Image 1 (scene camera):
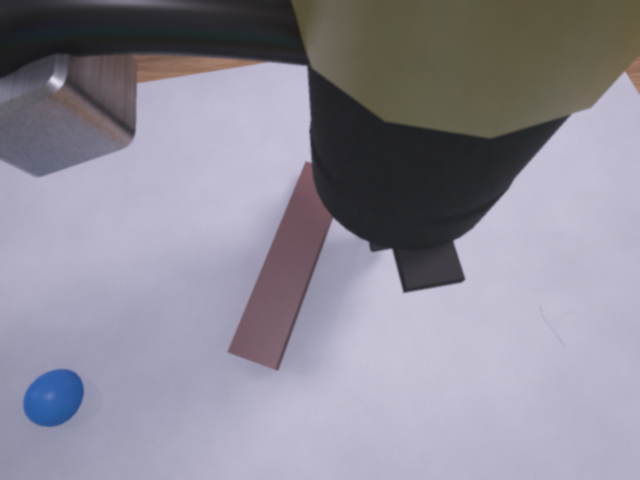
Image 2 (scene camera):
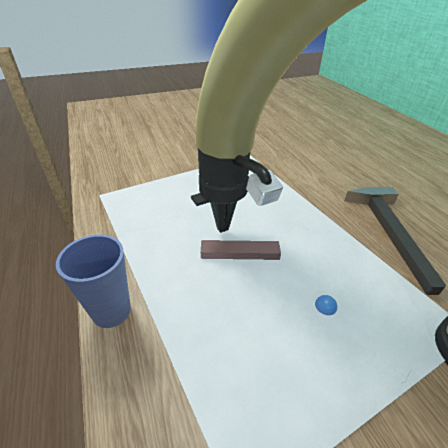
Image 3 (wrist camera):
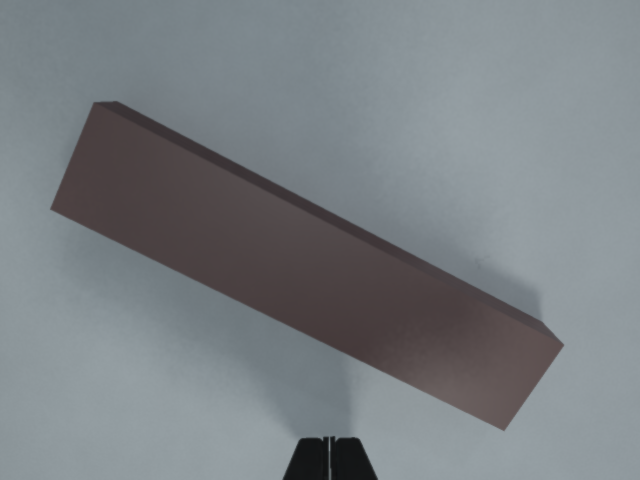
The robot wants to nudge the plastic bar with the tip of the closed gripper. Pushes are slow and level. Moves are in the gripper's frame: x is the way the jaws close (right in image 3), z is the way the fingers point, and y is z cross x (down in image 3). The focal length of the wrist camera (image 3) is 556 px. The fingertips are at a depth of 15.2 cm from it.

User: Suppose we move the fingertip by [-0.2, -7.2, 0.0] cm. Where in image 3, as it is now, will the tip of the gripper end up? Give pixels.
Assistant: [316, 197]

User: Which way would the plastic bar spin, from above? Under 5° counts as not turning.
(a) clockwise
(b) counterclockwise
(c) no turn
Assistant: b
